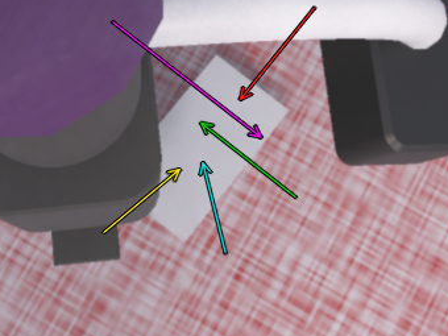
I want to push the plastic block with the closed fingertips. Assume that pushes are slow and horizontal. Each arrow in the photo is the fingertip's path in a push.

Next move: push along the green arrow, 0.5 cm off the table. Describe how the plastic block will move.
It slides, and turns counterclockwise by about 45° (seen from above).
